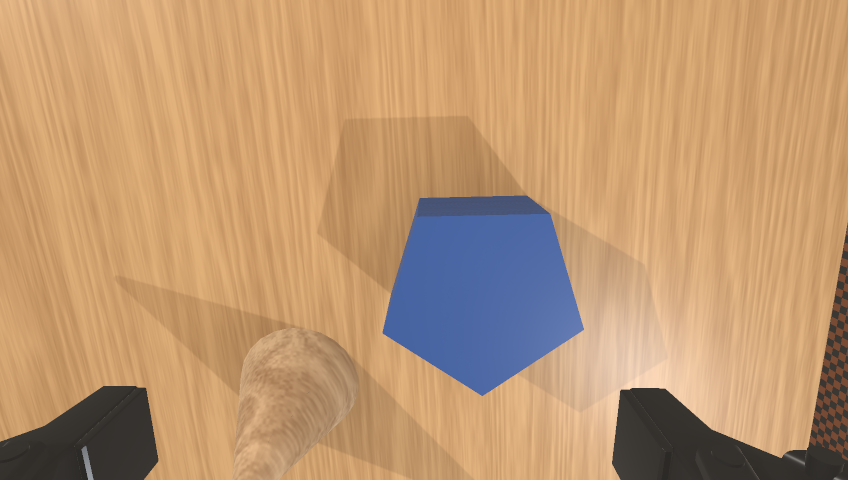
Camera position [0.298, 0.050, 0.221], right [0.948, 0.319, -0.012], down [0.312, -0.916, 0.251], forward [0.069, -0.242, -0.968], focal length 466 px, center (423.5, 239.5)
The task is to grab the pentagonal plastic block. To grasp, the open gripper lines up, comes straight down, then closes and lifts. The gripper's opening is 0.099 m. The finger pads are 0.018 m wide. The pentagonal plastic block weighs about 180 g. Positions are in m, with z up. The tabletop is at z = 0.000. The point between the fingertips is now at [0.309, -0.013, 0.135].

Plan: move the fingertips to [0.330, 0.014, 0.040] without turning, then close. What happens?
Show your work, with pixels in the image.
Open fingertips: [353, 233] and [600, 233]
Their height above the table: 0.040 m
Way in: clear.
The fingers overlap it by 0.005 m from their tips.
Width at the pads: 0.061 m
Once gripped, the pads press on it about 20° from head-on.
Weight: about 180 g
Center of mass: [477, 282], 0.028 m horizontally from the middle of where it's gripped
The pads can hold that.
Answer: It's held firmly, and lifts cleanly.

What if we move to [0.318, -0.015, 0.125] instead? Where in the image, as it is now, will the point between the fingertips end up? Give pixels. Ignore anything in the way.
[421, 416]

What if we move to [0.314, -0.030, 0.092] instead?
[395, 386]
